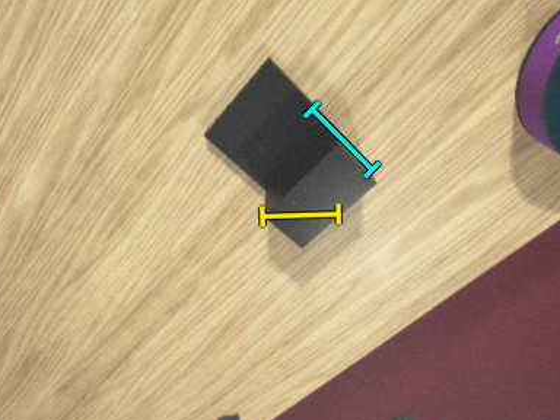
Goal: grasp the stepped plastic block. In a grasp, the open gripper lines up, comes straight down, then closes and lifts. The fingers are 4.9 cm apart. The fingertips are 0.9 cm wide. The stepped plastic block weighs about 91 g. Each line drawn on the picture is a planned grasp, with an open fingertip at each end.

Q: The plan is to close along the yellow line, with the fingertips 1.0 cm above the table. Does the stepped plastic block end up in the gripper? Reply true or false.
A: false
